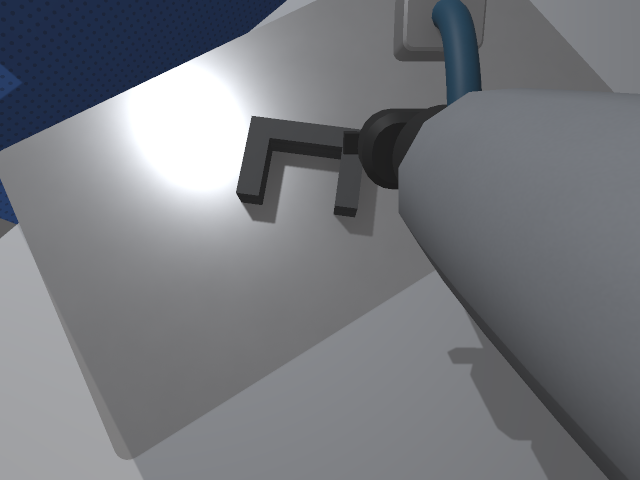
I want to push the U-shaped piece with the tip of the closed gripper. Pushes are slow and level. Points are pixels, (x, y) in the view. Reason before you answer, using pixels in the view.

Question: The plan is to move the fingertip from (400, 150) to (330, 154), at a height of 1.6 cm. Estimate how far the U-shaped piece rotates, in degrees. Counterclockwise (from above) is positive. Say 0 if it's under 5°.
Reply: Center of mass: (304, 158)
Looking along the push, its line passes 0.1 cm right of the center of mass.
That leaves almost no lever to turn it.
Answer: 0
